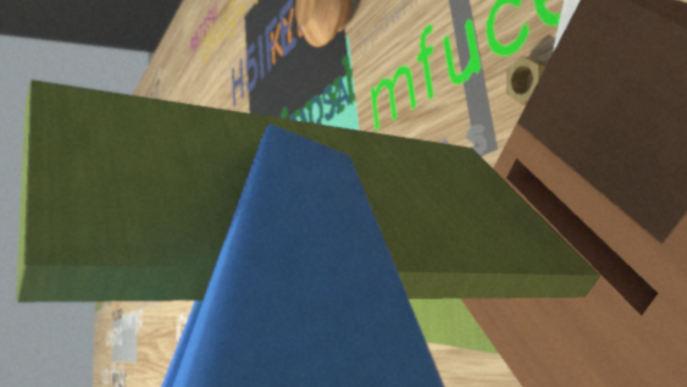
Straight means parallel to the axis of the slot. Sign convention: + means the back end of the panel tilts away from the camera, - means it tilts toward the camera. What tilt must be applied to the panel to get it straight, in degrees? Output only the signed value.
+3
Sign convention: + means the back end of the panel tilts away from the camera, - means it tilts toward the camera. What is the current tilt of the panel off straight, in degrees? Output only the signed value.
-3
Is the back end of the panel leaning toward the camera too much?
Yes
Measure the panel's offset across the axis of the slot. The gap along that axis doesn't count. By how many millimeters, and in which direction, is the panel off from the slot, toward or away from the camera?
3.5 mm away from the camera
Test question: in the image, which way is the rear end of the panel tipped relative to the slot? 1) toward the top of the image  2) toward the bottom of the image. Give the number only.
1
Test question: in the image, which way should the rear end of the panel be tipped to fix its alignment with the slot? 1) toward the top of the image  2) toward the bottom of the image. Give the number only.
2
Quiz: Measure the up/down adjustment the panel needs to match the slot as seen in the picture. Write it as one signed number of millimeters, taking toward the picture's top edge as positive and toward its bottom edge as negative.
-2.9 mm
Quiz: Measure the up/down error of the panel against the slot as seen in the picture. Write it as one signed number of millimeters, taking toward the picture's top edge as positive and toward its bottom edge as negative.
+2.9 mm
